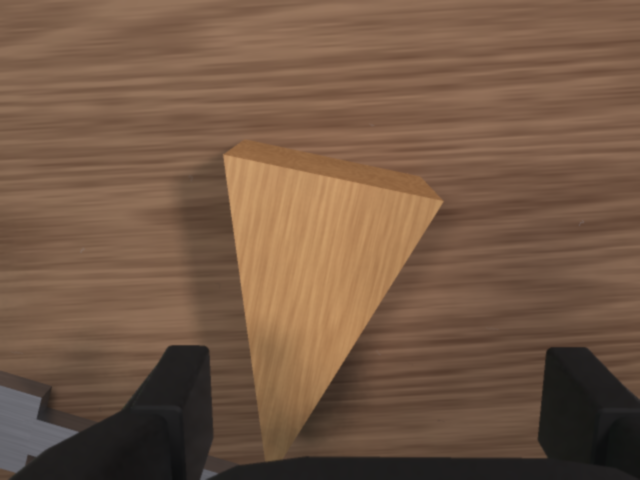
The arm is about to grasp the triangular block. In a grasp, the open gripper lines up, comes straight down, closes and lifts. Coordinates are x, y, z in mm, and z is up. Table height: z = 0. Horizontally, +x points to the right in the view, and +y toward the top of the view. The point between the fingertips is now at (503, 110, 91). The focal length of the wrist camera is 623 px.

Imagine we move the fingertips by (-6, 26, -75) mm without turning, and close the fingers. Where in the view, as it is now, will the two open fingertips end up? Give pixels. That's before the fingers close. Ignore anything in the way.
(232, 203) and (449, 203)

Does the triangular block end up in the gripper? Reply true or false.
true

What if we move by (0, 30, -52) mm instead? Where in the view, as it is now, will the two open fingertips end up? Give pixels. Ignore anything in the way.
(241, 204) and (487, 204)

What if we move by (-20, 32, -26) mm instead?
(140, 216) and (430, 216)

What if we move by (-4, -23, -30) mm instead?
(220, 418) and (478, 419)

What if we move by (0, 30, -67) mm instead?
(248, 194) and (475, 194)

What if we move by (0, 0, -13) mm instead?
(222, 365) and (521, 366)

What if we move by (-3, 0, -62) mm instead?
(238, 294) and (462, 295)
